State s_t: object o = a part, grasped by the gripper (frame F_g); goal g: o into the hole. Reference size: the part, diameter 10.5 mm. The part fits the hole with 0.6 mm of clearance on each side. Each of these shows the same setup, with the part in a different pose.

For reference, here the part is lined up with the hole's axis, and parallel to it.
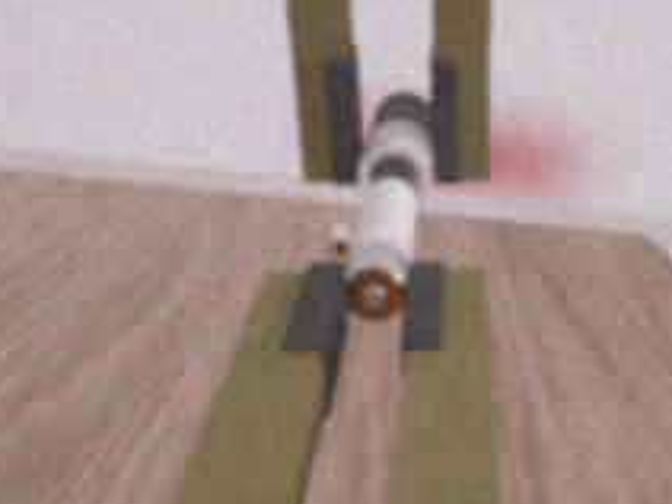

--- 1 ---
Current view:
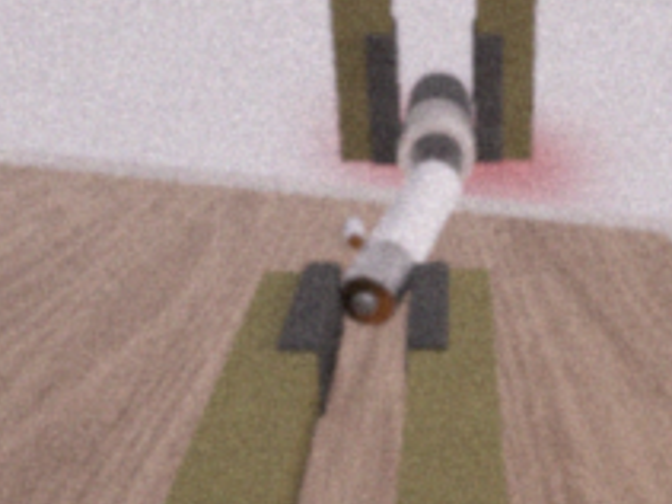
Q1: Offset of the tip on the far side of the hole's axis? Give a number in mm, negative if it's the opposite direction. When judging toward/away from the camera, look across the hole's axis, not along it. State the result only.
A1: 2

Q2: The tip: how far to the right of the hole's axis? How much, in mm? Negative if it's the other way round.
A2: 0

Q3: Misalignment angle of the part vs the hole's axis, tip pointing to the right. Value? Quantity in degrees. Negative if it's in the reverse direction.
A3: 13

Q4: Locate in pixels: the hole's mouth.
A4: (435, 158)

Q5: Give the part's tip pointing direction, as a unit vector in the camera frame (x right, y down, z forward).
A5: [0.21, -0.49, 0.85]

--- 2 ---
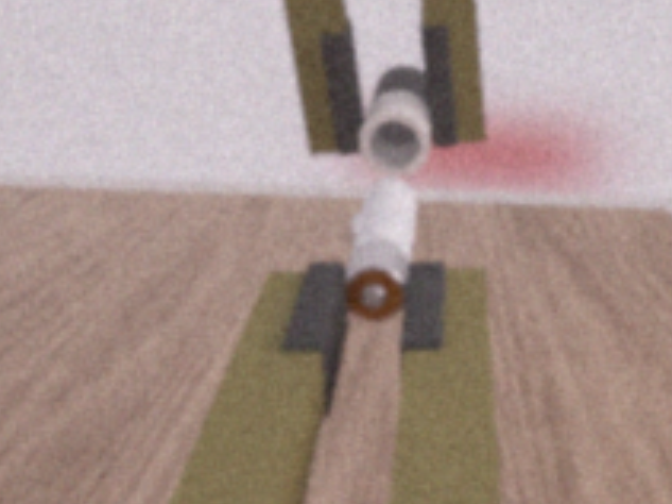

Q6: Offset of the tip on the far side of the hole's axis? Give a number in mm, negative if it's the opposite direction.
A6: 4

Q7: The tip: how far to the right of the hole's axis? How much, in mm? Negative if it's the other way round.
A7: 1

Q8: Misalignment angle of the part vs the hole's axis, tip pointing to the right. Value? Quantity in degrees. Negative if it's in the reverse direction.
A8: 0

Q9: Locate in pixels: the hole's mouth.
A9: (394, 145)

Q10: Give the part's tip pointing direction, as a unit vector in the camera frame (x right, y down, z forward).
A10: [-0.03, -0.39, 0.92]

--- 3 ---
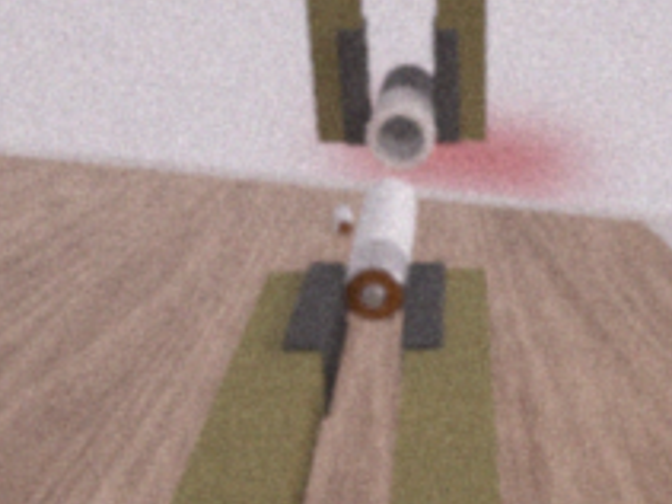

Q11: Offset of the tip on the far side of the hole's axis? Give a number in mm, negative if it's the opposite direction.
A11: 2

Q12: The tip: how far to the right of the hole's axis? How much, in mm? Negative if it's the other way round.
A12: 0

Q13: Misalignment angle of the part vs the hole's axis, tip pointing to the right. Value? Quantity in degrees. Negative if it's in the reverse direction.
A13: 0

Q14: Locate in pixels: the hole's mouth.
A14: (400, 138)

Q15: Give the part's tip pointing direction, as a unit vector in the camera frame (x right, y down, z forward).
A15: [-0.03, -0.39, 0.92]

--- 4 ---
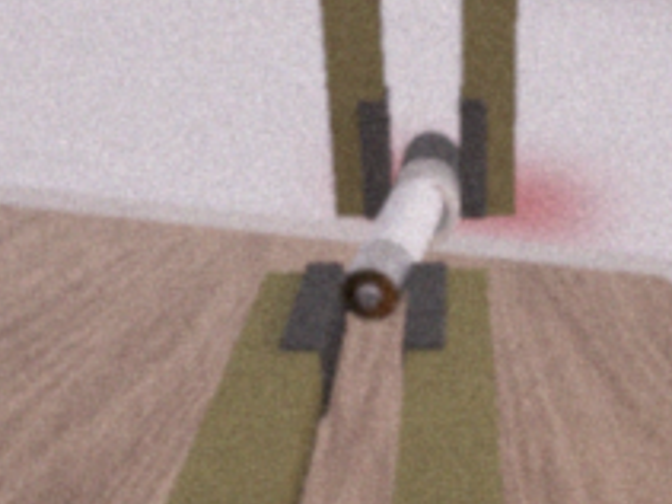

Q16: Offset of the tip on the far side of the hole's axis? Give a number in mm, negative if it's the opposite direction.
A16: -9

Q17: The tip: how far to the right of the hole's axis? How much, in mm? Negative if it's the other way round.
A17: -2

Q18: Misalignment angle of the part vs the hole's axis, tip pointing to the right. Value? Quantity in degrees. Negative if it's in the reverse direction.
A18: 7

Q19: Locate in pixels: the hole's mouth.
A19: (423, 214)

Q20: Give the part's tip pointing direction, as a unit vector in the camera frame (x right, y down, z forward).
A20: [0.11, -0.38, 0.92]

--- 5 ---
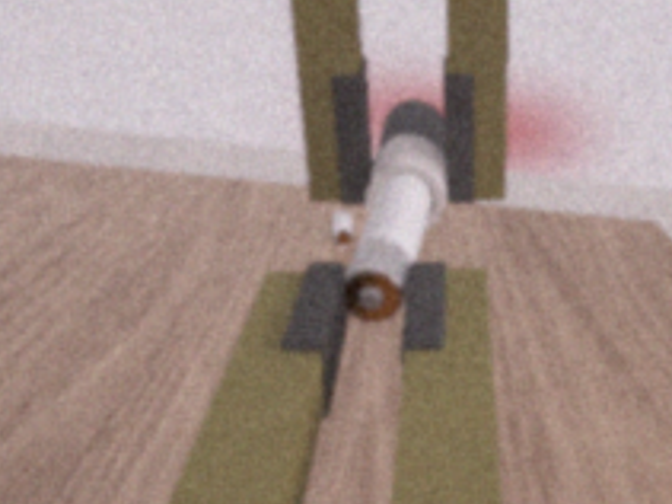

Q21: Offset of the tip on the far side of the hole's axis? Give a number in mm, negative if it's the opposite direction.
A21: -1

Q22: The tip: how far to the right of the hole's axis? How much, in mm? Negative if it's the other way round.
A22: 0

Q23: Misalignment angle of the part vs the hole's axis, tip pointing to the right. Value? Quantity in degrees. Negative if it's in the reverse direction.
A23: 5

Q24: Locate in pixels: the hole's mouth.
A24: (406, 200)

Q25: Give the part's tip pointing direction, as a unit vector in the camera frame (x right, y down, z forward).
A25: [0.05, -0.41, 0.91]

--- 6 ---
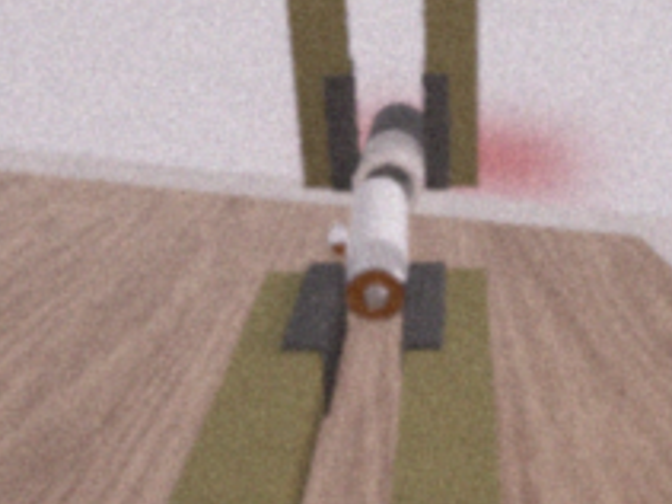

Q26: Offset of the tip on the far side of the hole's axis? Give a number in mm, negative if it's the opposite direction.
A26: -6

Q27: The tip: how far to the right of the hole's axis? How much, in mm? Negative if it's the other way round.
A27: -1

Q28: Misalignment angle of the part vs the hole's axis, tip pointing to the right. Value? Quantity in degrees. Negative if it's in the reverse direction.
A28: -3

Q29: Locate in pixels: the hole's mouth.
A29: (388, 187)

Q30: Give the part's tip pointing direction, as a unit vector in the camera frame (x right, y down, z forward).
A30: [-0.09, -0.39, 0.92]

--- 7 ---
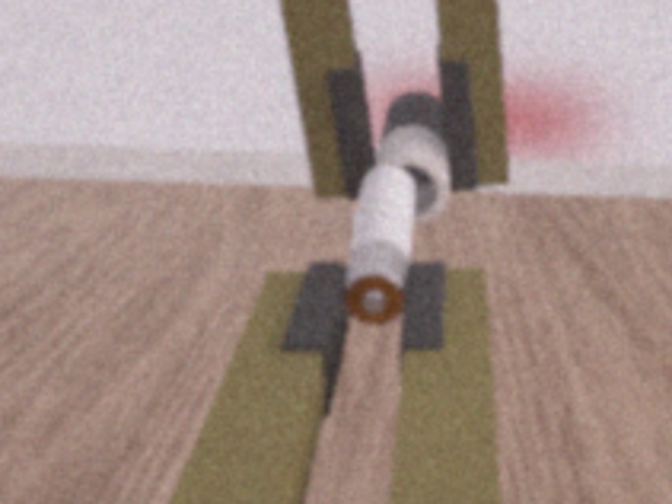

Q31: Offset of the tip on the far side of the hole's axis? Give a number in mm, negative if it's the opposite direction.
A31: -1

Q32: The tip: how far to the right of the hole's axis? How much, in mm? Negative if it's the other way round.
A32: -4

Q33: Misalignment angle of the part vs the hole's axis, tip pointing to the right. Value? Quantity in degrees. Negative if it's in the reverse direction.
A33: -1

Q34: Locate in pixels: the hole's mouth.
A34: (409, 191)

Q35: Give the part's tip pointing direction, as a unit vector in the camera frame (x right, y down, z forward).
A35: [-0.04, -0.47, 0.88]
